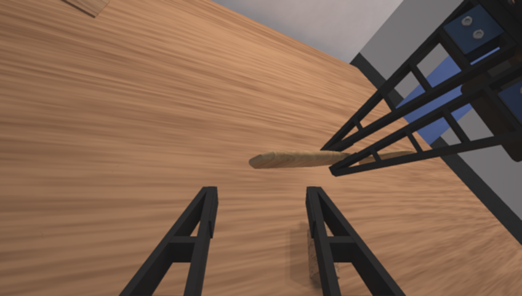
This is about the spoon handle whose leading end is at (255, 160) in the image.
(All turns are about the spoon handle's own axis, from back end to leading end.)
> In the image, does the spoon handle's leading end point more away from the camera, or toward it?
Toward

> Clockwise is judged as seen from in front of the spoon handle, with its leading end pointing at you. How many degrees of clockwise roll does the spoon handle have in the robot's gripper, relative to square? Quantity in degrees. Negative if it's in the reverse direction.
15
